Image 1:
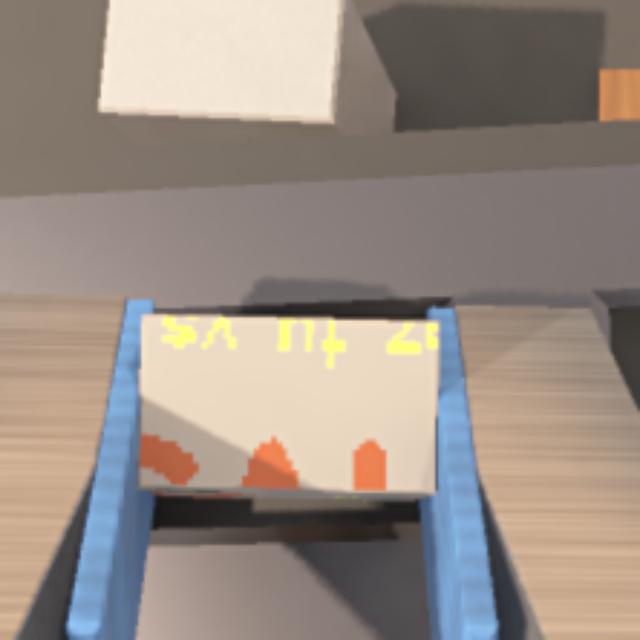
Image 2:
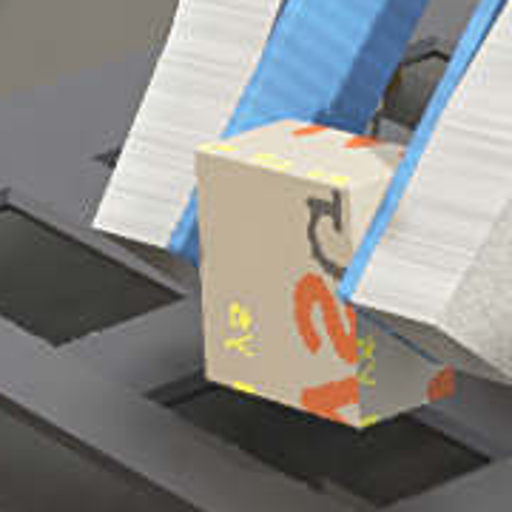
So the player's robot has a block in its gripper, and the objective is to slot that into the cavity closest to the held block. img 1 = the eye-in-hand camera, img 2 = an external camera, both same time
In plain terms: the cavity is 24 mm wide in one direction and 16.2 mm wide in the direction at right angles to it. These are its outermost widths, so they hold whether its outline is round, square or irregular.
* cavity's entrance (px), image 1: (287, 422)
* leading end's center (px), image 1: (289, 426)
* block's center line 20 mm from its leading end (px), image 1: (290, 405)
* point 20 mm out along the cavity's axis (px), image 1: (227, 400)
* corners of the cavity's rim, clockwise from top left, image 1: (137, 326), (437, 313), (443, 522), (139, 530)
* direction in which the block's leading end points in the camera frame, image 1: [-0.08, 0.09, 0.99]
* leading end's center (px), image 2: (328, 387)
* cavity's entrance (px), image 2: (326, 423)
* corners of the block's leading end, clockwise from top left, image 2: (206, 380), (298, 347), (453, 394), (359, 429)
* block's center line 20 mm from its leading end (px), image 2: (318, 167)
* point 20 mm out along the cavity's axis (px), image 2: (350, 218)
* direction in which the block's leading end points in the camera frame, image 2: [0.12, 0.93, 0.34]
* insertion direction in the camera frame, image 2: [0.02, 0.87, 0.49]
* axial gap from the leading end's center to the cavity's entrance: 3.1 mm
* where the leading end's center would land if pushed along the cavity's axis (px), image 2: (324, 418)
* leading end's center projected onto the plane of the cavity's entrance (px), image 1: (297, 429)
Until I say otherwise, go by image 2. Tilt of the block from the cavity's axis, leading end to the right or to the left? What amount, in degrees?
right, 8 degrees
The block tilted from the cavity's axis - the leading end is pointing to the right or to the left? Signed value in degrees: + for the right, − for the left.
8
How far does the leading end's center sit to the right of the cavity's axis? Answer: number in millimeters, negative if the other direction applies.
-0.2
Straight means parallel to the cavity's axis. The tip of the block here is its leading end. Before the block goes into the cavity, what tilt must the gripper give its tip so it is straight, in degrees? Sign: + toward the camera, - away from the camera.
-8°
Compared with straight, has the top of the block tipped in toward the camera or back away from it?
It has tipped 8 degrees back away from the camera.
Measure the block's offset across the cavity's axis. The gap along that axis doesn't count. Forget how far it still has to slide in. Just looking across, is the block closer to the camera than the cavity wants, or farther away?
farther away
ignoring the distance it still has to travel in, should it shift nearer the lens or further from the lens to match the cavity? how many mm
nearer the lens, 0.9 mm
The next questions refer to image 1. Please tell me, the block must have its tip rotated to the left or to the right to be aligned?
To the right.
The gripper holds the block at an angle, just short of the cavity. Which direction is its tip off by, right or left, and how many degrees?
Left, 11 degrees
